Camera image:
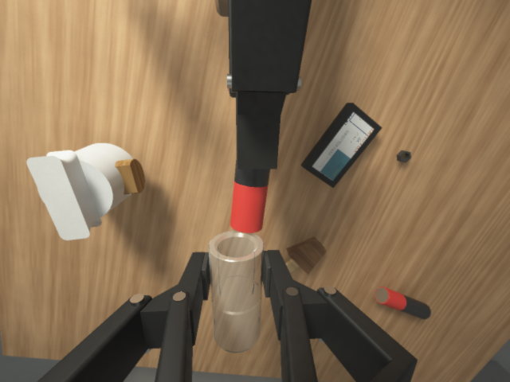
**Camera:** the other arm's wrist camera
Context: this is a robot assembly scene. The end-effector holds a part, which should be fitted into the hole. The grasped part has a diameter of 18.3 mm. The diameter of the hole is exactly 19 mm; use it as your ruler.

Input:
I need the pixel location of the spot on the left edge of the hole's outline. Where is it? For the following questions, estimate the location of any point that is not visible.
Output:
[217, 244]

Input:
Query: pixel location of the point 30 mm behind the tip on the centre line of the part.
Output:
[252, 174]

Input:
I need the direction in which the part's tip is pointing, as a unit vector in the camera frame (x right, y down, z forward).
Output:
[-0.11, 0.95, 0.28]

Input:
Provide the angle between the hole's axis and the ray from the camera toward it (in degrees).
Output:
57°

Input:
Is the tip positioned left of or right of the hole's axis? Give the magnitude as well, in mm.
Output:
Right, 5.2 mm

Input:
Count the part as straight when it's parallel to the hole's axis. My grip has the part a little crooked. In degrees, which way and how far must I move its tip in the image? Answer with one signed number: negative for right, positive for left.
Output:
-6°

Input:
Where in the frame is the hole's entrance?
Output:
[236, 243]

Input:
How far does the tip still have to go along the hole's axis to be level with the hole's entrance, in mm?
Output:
2.1 mm

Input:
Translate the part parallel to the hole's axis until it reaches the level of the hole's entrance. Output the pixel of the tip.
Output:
[246, 229]

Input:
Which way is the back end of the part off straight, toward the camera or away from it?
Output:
Away from the camera, by 3°.

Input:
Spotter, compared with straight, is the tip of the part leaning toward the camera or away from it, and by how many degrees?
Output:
Toward the camera, 3°

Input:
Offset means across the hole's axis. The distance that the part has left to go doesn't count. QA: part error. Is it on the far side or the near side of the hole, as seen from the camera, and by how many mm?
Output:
Far side, 14.7 mm

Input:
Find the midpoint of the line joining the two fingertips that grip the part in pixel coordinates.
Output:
[254, 160]
